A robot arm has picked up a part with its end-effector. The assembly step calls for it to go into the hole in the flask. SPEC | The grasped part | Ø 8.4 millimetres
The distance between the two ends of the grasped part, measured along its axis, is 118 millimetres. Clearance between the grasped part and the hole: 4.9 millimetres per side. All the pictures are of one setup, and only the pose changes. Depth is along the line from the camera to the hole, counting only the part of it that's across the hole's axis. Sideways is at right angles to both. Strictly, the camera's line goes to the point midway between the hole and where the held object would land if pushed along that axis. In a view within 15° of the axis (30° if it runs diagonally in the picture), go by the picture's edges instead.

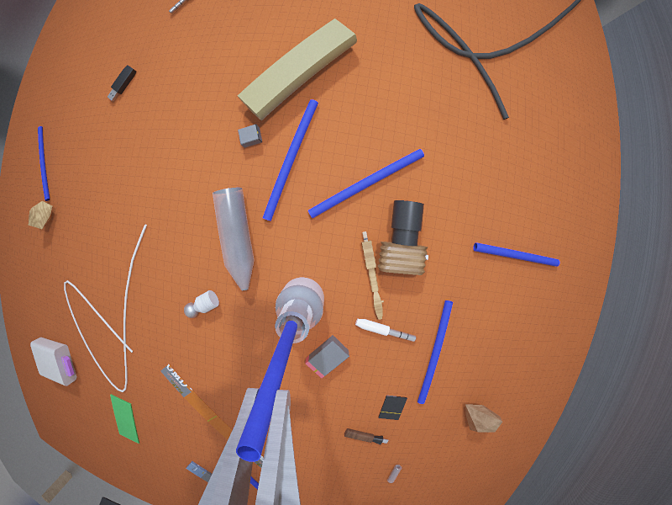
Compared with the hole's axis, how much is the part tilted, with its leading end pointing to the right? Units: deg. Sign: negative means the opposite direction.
0
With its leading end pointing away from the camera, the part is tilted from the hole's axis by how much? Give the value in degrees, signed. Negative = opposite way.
0
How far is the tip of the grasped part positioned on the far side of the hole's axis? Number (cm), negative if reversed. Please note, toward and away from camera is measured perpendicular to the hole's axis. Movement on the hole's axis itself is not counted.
-0.2
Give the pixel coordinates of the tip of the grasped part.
[291, 326]
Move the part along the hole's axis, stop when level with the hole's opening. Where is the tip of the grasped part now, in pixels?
[291, 324]

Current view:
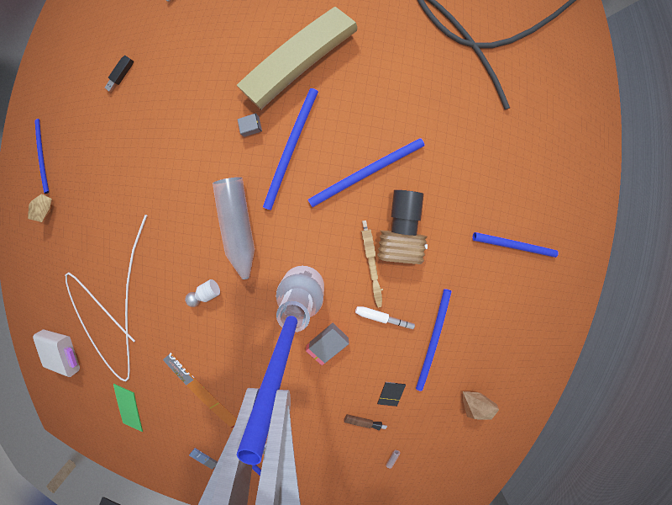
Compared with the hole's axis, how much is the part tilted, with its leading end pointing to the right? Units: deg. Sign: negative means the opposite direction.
0
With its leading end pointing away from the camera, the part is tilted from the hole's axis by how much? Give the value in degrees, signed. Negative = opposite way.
0
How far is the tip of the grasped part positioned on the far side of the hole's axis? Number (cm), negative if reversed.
0.0
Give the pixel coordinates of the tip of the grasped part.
[291, 321]
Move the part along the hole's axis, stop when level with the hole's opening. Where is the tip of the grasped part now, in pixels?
[292, 316]

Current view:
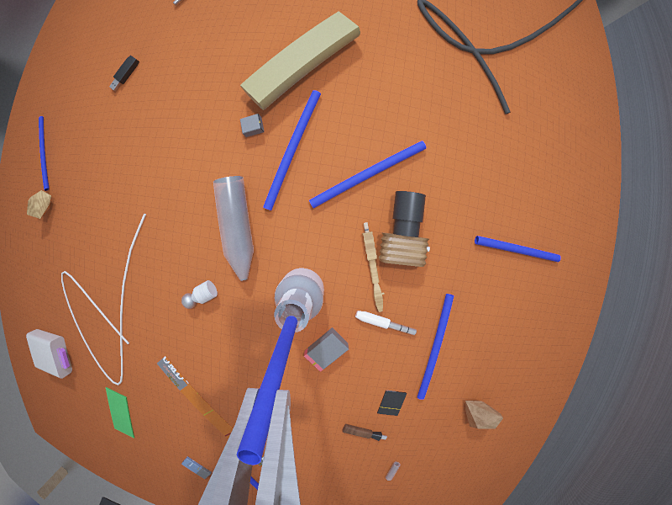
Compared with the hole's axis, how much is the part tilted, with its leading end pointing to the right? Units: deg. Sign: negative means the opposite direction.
-1
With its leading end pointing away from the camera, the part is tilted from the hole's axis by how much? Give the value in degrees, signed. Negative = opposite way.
-3
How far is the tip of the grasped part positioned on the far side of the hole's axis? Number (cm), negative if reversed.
0.3
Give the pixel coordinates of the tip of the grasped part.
[291, 321]
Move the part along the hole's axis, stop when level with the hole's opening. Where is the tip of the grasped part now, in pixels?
[291, 321]

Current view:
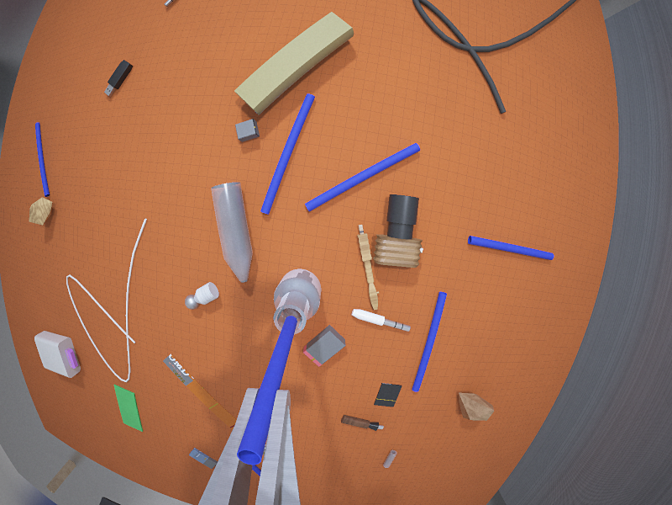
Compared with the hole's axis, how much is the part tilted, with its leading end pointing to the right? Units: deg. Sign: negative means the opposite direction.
0
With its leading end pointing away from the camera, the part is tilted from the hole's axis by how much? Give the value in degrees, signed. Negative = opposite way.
0
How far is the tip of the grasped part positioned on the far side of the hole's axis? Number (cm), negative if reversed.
-0.5
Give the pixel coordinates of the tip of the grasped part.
[291, 321]
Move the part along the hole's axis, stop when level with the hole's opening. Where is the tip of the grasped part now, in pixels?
[293, 314]
